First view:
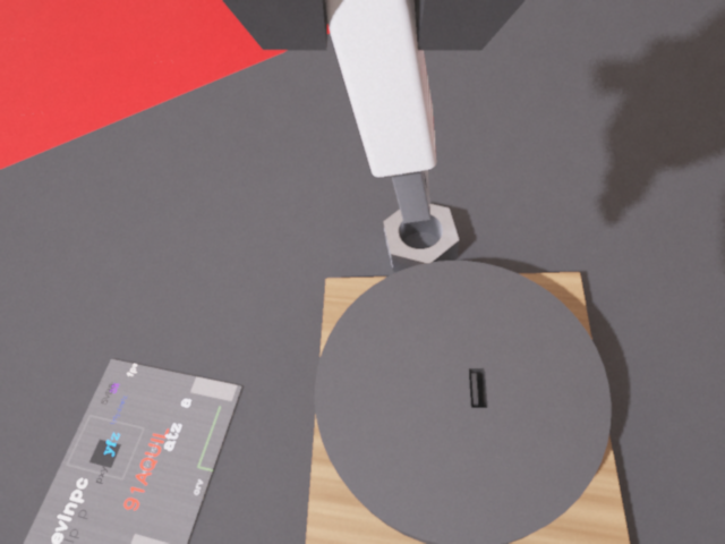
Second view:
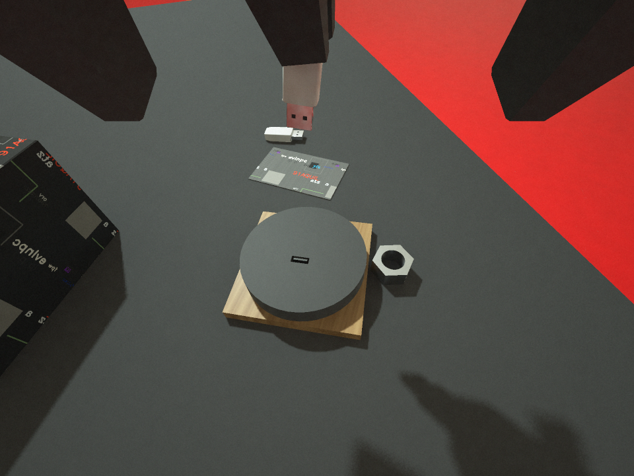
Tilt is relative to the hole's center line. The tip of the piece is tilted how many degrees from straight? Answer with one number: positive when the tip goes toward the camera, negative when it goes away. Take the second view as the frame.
+5°
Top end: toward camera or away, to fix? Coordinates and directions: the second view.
toward
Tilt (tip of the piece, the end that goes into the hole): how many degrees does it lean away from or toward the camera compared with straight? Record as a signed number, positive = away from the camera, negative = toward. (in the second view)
-5°
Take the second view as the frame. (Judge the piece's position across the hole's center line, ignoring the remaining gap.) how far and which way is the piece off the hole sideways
9.1 mm right
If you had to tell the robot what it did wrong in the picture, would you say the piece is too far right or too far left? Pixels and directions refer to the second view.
I'd say it's too far right.
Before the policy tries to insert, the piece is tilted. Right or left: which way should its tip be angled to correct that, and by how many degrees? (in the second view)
Right, 9 degrees
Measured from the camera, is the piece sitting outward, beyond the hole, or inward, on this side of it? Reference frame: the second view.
Outward
